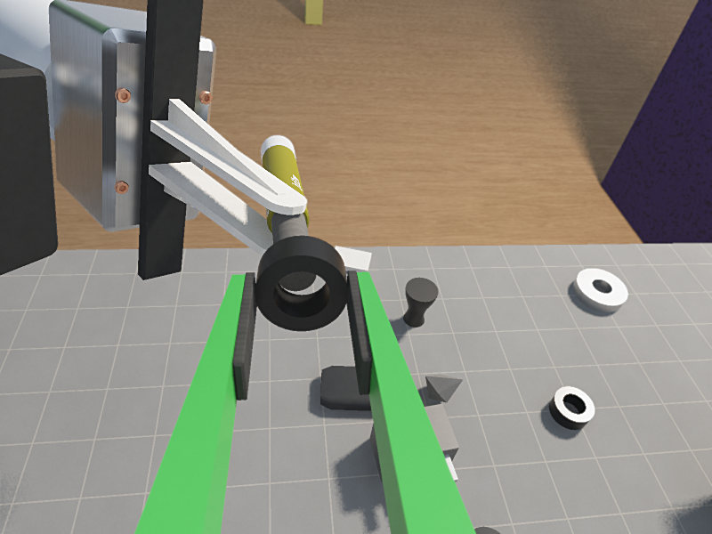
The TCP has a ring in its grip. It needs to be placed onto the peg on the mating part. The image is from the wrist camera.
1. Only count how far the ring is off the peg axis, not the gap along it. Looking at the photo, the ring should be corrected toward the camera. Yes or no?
No
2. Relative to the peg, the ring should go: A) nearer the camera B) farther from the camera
B
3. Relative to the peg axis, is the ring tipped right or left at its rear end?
left
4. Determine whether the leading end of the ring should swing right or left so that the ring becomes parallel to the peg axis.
left
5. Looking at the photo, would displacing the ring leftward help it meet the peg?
Yes
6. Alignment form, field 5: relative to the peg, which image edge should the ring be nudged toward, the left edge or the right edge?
Left edge
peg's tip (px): [296, 274]
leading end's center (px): [302, 273]
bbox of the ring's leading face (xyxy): [257, 235, 345, 308]
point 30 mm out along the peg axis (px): [308, 350]
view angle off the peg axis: 33 degrees
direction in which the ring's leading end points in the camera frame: [-0.08, -0.53, 0.84]
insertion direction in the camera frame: [-0.18, -0.53, 0.83]
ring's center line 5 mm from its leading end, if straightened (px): [304, 283]
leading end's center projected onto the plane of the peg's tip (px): [301, 270]
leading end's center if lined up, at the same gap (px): [297, 277]
